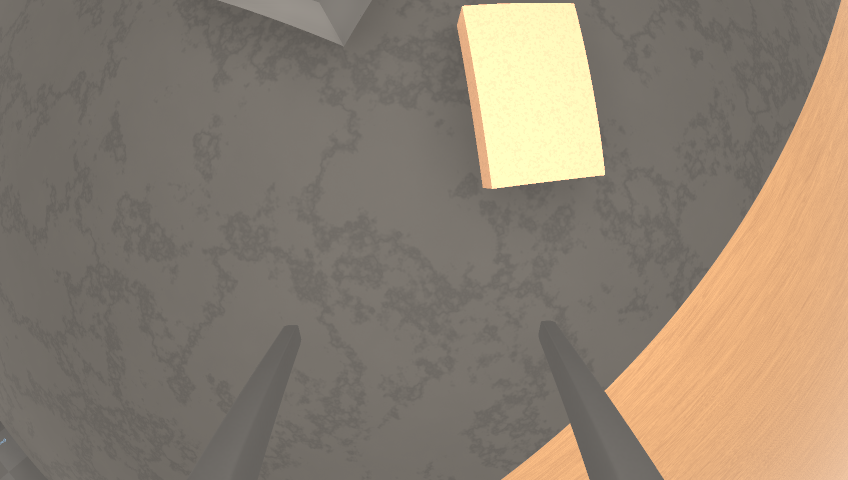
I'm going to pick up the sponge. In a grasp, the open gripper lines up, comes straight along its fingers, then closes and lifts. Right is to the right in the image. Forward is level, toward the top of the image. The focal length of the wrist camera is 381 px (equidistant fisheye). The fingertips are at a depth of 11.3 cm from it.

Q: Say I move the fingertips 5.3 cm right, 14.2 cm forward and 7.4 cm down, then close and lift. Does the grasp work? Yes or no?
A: No

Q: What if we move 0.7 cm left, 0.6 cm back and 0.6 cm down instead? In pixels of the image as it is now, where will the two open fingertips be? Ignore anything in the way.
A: (286, 341) and (512, 339)

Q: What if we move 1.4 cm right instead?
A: (342, 334) and (578, 326)

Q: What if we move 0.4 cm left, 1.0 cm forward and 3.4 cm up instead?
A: (240, 347) and (572, 344)

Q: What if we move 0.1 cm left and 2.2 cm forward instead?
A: (289, 264) and (540, 260)

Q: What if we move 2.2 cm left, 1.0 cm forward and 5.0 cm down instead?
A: (283, 265) and (455, 264)

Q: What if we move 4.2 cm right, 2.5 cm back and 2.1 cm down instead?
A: (432, 373) and (613, 358)

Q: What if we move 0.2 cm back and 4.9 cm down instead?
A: (332, 294) and (505, 291)

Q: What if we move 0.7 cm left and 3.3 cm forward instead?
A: (270, 229) and (524, 225)
